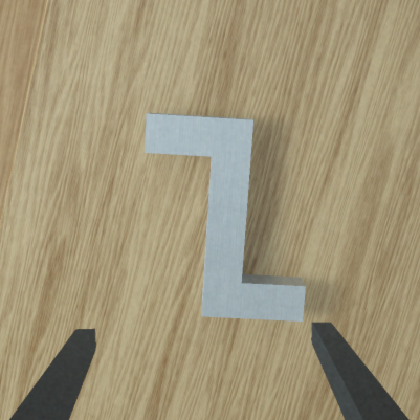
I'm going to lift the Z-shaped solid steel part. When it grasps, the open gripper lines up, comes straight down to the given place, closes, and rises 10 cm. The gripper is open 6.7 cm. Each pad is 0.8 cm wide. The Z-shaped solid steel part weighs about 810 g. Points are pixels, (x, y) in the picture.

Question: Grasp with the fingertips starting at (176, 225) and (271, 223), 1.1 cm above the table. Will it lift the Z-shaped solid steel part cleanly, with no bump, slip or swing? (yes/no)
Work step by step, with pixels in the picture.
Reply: Way in: clear.
The fingers overlap it by 0.6 cm from their tips.
Width at the pads: 2.7 cm
Once gripped, the pads press on it about 5° from head-on.
Weight: about 810 g
Center of mass: (226, 217), 0.4 cm horizontally from the middle of where it's gripped
The pads can hold that.
Answer: yes
